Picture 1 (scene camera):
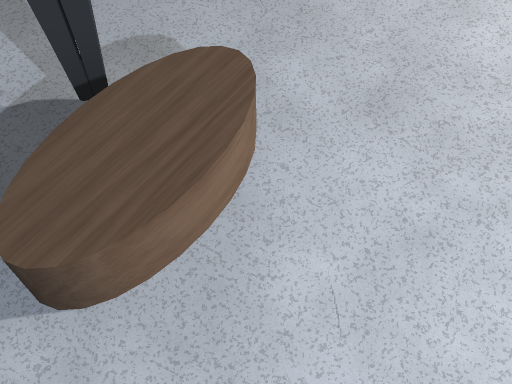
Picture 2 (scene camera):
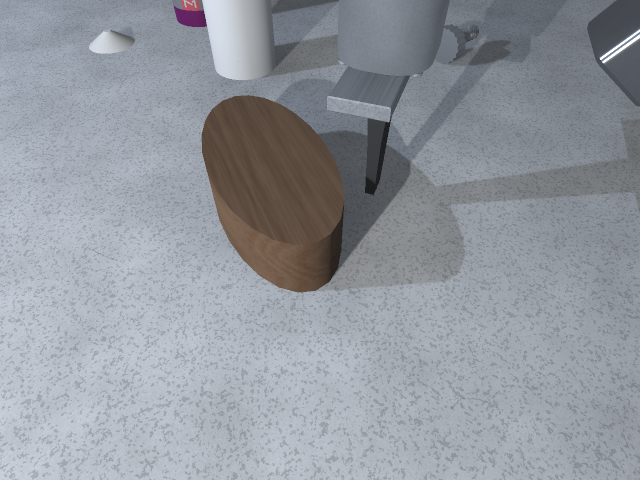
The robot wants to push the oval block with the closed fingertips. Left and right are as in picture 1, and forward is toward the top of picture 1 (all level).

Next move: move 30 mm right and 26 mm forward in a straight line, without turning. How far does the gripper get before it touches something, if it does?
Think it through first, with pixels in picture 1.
Path of the gripper's tip: [95, 96] to [163, 59]
Height above the table: 12 mm to 12 mm
Nothing is in the way.
Answer: All the way
